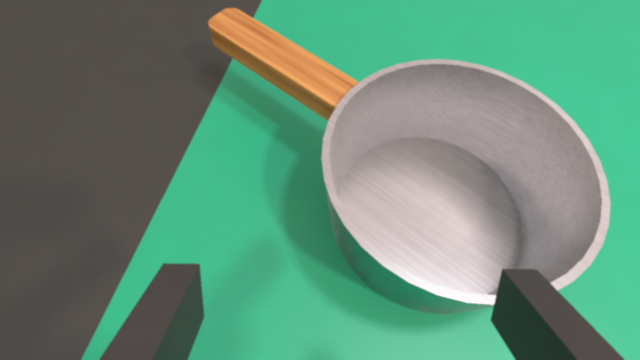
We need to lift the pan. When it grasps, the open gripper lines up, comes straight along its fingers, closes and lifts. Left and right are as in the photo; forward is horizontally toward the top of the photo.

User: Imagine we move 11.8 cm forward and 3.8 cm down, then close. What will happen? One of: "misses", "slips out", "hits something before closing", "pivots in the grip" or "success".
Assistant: misses

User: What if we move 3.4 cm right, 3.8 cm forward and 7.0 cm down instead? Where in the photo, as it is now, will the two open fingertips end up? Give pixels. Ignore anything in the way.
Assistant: (330, 243) and (482, 246)

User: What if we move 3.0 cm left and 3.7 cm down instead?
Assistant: (130, 319) and (348, 322)

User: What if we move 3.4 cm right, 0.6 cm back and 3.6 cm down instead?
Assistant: (338, 339) and (555, 341)

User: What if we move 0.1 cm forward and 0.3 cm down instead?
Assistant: (205, 289) and (489, 293)
